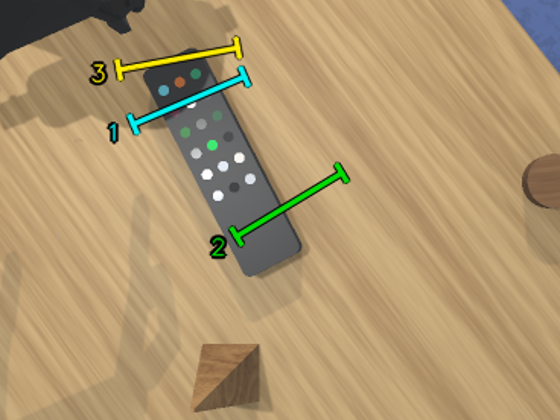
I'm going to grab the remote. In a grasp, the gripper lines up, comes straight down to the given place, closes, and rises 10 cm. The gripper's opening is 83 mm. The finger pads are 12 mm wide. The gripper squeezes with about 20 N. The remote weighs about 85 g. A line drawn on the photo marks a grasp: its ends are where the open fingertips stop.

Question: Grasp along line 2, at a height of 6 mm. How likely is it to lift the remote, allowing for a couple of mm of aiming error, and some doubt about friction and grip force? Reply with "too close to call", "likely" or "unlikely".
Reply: unlikely
